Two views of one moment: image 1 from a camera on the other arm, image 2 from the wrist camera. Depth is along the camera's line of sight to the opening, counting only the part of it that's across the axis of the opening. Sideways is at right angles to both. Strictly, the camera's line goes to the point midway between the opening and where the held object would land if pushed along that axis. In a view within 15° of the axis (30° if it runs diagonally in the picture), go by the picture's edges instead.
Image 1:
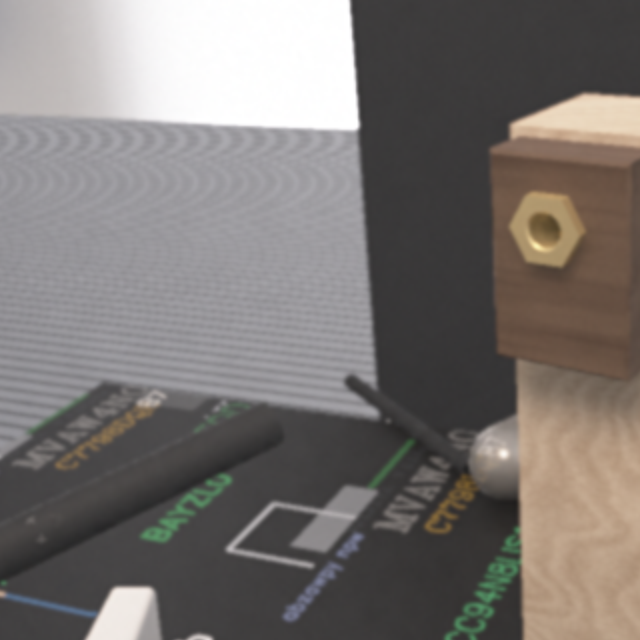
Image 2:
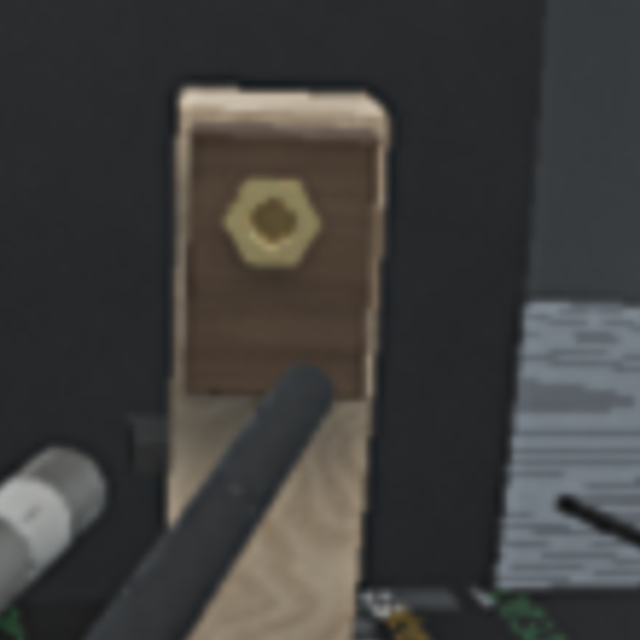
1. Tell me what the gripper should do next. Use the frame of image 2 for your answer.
Tilt the held pipe's tail end 15° right and 4° toward the top of the picture, pivoting on its leading end. Move the held pipe 2.1 mm left and 4.4 mm toward the top of the picture. Then slide it straight in.
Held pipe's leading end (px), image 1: [269, 424]
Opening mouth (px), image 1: [543, 231]
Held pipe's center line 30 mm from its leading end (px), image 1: [88, 511]
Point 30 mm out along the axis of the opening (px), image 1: [467, 274]
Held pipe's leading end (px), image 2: [306, 392]
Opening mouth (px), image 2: [272, 223]
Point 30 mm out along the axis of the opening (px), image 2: [277, 256]
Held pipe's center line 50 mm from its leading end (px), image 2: [186, 570]
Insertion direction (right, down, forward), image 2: [0.13, -0.39, 0.91]
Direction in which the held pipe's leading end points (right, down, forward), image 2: [0.37, -0.43, 0.82]
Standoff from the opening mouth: 89.6 mm
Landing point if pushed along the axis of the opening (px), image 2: [283, 248]
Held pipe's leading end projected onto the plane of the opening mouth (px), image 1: [553, 253]
